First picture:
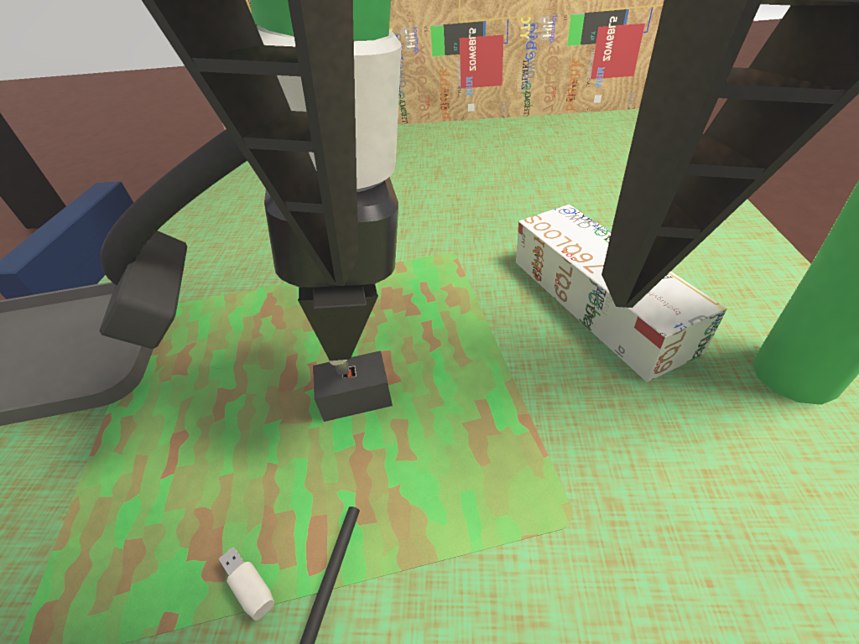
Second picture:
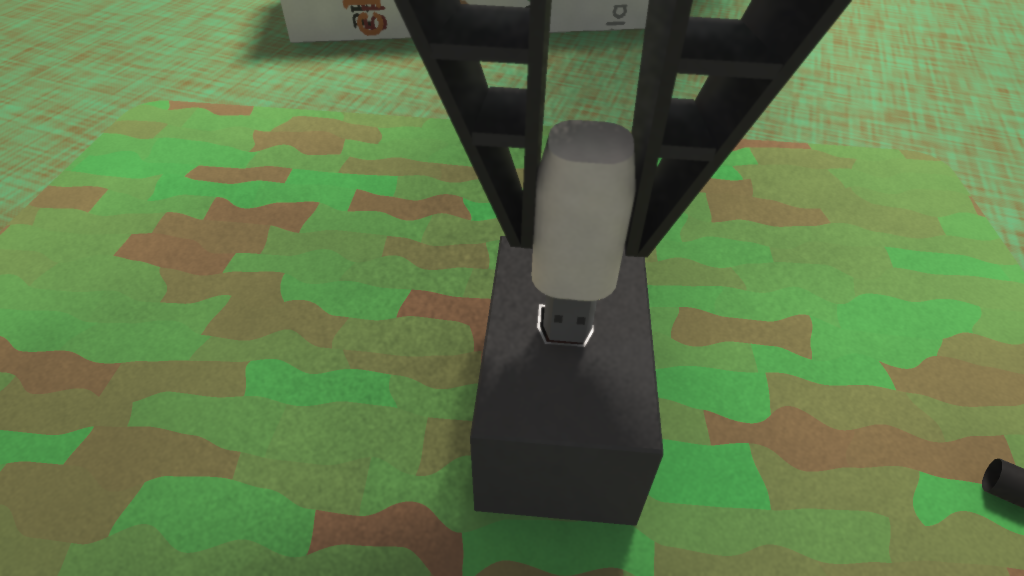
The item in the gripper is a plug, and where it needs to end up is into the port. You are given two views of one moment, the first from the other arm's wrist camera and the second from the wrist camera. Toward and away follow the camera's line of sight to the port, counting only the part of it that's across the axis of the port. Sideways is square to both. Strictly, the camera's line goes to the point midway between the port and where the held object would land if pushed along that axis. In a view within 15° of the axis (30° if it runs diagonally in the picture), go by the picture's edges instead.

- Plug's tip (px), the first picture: (343, 370)
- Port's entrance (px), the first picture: (348, 372)
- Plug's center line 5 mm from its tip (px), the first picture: (341, 365)
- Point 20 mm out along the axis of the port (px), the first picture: (342, 351)
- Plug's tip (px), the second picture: (567, 324)
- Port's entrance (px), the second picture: (565, 325)
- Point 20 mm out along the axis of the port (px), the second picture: (575, 237)
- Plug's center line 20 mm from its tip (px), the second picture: (578, 235)
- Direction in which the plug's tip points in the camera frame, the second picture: [-0.01, 0.67, 0.74]
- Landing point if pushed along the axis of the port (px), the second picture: (565, 338)
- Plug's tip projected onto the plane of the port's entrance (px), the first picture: (344, 373)
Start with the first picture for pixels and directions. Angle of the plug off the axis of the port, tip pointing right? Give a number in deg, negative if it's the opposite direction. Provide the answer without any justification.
+2
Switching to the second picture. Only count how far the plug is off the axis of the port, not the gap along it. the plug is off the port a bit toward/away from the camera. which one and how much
toward, 2.9 mm
